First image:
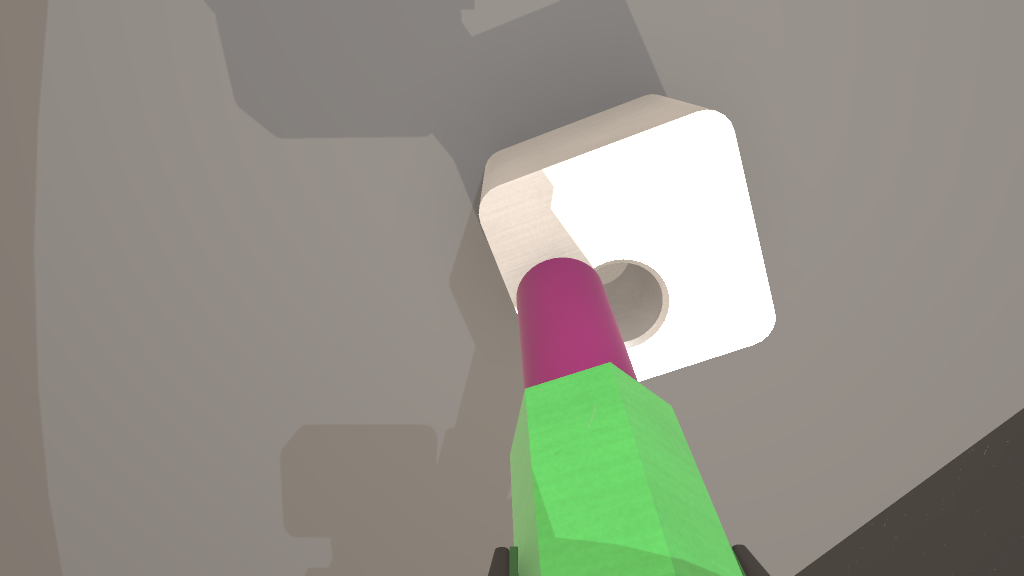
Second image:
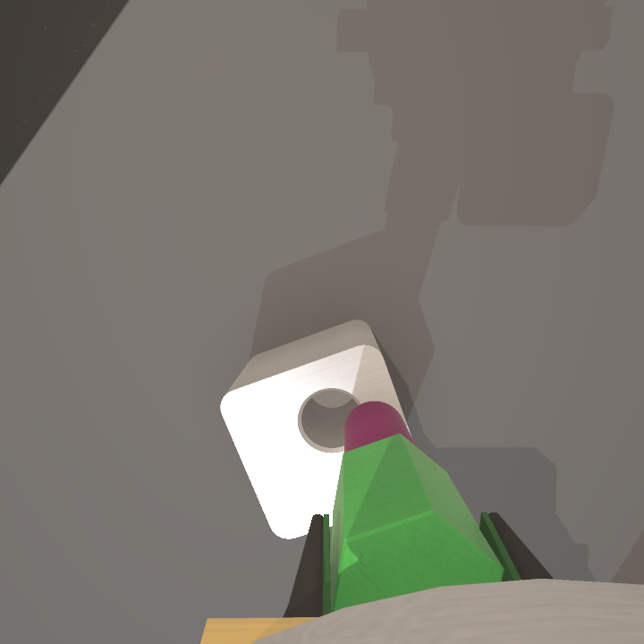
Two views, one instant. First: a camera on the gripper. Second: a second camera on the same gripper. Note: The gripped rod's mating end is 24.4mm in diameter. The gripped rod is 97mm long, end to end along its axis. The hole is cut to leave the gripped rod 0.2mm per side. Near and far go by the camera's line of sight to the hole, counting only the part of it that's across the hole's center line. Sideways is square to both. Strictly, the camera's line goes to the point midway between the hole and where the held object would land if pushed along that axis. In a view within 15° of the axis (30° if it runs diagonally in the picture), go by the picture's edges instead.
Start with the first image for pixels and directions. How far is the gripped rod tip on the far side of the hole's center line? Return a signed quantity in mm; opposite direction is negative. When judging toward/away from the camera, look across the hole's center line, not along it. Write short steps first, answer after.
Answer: The first image: tip at (560,297), hole at (620,305)
The second image: tip at (374,431), hole at (331,421)
Let g be the gap along the axis, d the offset away from the first image's camera, and s the offset to the right in the first image
s ≈ -14.9 mm
In the first image it looks -8.9 mm out along the axis: 0.44 g + 0.89 d + 0.09 s = -8.9
In the second image it looks 3.6 mm out along the axis: 0.39 g - 0.86 d + 0.33 s = 3.6
Solving: g = 1.5 mm, d = -9.2 mm
Answer: -9.2
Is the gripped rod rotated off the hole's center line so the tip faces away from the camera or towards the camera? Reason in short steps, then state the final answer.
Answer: If it were straight, the gripped rod would be seen about 23° from end-on
It's seen about 30° from end-on
Its tail end leans 30 - 23 = 7° away from the camera, so its tip points towards the camera
Answer: Towards
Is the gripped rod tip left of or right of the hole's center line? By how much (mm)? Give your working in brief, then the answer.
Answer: Tip at (560,297), hole at (620,305)
Gap along the axis ≈ 1.6 mm
Pushed straight in, it lands at (559,295)
Its miss has a component of 53.4 px left
Scale that way ≈ 3.58 px/mm
Offset = 53.4 / 3.58 = 14.9 mm
Answer: Left, 14.9 mm
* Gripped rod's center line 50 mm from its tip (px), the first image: (586,417)
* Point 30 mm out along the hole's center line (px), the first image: (643,356)
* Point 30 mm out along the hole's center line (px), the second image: (331,456)
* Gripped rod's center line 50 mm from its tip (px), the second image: (387,485)
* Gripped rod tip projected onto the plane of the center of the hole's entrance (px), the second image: (374,429)
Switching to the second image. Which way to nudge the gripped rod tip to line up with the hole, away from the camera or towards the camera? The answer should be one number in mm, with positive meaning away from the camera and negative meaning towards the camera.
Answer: -5.3
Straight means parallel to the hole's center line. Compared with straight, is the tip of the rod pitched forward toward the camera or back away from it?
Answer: The tip is pitched back away from the camera.
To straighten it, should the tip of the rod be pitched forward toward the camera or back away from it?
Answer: The tip should be pitched forward toward the camera.
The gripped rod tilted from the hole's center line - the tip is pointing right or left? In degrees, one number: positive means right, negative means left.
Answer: 0
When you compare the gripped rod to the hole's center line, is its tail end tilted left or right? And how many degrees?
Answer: 0°
